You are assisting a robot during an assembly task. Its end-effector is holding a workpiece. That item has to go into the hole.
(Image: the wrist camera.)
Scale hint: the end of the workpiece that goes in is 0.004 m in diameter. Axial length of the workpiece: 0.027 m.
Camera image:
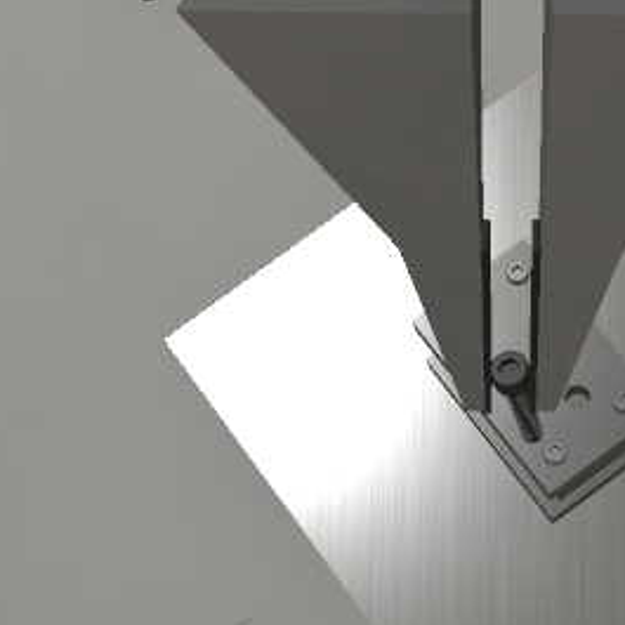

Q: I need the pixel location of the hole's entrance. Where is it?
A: (577, 397)
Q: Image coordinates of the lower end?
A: (532, 434)
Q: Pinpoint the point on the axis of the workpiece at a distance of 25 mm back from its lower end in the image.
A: (510, 373)
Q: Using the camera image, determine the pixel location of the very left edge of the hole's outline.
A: (564, 398)
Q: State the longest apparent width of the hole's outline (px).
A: 26 px
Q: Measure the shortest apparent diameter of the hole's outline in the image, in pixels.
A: 25 px
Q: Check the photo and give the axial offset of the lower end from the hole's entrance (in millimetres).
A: 3 mm
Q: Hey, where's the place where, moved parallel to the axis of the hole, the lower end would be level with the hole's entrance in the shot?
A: (533, 439)
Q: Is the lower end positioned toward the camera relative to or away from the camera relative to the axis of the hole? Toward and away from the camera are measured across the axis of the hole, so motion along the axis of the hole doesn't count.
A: Toward
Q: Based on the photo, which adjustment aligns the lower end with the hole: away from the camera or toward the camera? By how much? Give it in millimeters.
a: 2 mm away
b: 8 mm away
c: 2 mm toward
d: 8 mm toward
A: b
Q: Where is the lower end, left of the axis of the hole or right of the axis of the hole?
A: Left
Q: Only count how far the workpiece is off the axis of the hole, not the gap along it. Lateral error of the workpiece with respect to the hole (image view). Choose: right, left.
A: Left
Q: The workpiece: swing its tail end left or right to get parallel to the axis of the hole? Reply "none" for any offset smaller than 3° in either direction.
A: Right
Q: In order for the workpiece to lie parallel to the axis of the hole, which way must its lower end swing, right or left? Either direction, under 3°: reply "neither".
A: Left
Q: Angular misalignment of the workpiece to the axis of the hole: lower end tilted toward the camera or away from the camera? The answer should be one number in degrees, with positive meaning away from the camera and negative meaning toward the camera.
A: -1
